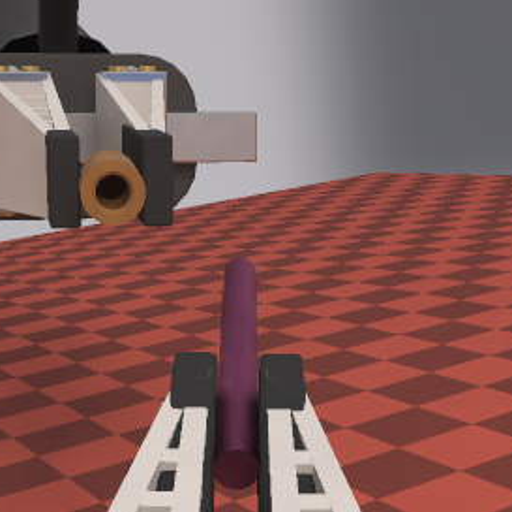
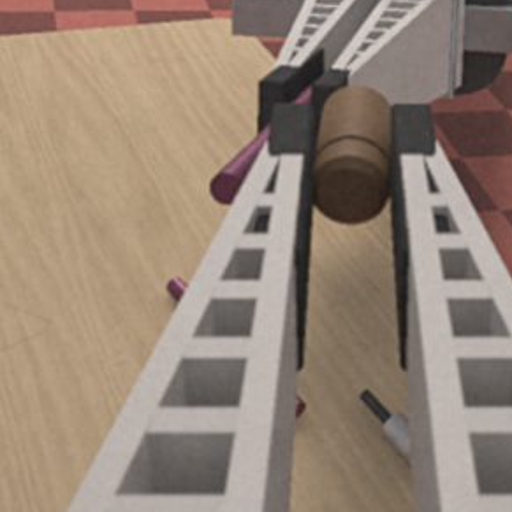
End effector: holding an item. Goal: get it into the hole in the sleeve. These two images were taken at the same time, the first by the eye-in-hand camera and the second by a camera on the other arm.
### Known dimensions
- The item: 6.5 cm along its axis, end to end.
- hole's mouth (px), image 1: (113, 192)
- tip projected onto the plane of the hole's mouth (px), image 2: (224, 191)
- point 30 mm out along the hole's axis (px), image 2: (365, 44)

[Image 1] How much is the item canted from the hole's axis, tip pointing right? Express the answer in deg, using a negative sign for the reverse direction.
9

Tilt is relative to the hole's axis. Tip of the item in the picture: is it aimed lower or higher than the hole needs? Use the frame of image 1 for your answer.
higher
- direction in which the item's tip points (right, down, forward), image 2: [-0.20, 0.19, -0.96]
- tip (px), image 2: (225, 188)

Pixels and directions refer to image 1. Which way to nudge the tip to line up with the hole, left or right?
left
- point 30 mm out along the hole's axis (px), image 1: (120, 215)
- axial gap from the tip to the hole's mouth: 1 mm
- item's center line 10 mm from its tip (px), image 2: (243, 170)
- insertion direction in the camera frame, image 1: [-0.15, -0.21, 0.97]
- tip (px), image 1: (240, 273)
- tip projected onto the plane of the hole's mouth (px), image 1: (239, 272)

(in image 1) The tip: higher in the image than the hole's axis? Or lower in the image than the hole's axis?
lower

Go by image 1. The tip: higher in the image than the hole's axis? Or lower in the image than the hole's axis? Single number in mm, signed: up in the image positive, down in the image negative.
-14
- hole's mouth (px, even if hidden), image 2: (357, 117)
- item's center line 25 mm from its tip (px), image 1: (238, 333)
